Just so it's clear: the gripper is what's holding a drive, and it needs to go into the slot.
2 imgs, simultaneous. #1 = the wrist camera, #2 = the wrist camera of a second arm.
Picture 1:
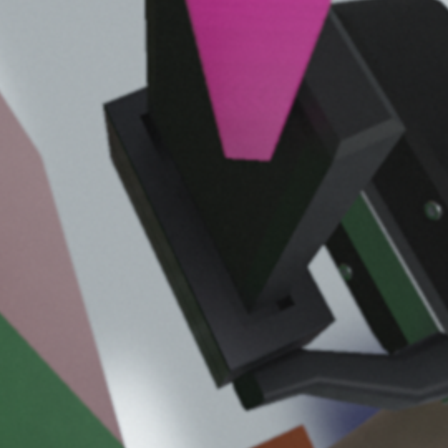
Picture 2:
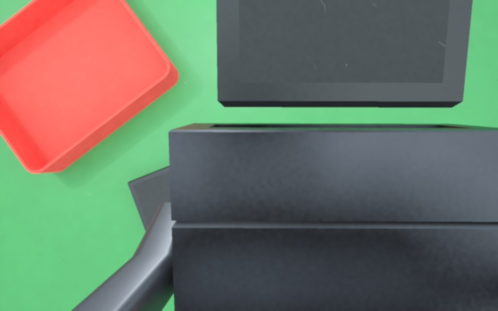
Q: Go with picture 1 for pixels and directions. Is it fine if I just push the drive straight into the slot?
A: Yes. It's lined up and straight, so slide it straight in.
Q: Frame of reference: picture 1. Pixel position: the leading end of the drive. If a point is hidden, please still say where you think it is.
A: (213,201)
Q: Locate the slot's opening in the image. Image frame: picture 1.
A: (213,206)
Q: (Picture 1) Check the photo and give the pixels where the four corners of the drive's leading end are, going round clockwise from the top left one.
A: (154,115), (180,104), (277,294), (250,307)
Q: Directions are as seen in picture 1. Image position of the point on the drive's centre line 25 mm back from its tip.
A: (222,159)
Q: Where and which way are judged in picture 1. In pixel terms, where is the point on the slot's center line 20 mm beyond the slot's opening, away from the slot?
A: (220,174)
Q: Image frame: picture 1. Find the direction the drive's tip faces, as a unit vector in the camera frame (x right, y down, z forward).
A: [-0.04, 0.39, 0.92]
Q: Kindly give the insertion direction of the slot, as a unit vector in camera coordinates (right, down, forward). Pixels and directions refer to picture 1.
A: [-0.04, 0.39, 0.92]
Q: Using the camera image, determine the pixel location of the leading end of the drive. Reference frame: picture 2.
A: (334,107)
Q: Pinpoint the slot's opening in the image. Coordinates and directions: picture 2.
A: (333,126)
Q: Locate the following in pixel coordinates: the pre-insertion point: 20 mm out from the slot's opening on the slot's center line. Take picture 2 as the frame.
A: (337,30)
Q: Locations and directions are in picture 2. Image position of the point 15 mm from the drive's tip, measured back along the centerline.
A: (336,35)
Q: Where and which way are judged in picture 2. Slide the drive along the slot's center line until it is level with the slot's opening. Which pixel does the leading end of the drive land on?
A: (333,125)
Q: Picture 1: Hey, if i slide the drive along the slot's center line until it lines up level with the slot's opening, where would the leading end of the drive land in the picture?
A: (212,206)
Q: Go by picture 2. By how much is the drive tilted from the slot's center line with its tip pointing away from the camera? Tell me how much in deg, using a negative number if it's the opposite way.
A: 0.0
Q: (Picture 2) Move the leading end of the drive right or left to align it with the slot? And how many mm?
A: Right, 0.1 mm
